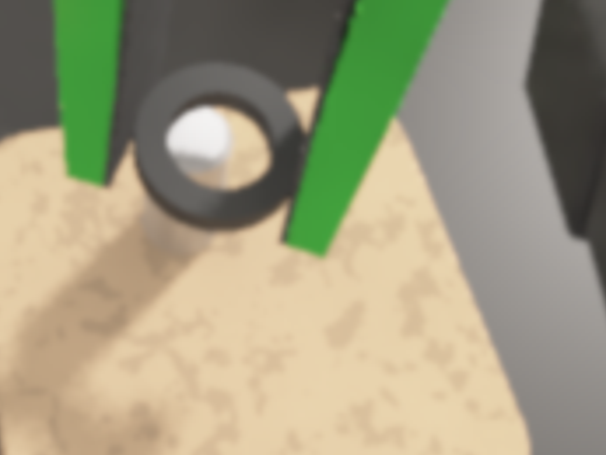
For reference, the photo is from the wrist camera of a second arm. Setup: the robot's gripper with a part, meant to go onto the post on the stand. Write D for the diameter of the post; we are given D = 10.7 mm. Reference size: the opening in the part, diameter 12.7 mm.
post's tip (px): [191, 134]

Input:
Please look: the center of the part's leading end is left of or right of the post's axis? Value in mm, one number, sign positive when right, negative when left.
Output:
+3.4

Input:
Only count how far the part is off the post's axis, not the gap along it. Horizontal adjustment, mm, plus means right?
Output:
-3.4 mm

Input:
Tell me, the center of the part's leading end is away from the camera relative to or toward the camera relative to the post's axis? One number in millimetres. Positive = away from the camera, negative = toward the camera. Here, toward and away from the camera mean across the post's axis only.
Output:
-6.1

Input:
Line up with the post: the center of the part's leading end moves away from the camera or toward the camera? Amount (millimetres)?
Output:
away, 6.1 mm

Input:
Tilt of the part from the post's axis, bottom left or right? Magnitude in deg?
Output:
left, 3°
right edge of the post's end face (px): [226, 139]
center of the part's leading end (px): [216, 154]
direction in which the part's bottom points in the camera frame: [-0.08, 0.51, 0.86]

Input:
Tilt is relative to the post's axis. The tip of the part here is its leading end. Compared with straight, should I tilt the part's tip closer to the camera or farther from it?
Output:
Closer to the camera.

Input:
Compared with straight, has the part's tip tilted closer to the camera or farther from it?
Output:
Farther from the camera.
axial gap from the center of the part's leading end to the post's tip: 5.3 mm
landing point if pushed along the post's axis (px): [212, 178]
